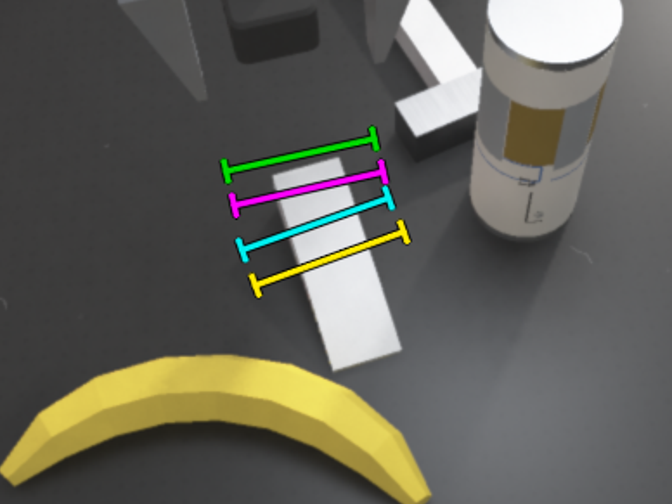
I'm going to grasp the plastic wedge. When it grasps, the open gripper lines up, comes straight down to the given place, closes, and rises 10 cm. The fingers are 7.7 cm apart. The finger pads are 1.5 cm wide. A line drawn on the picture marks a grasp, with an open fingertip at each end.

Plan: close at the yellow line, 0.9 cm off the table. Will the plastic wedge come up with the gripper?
Yes
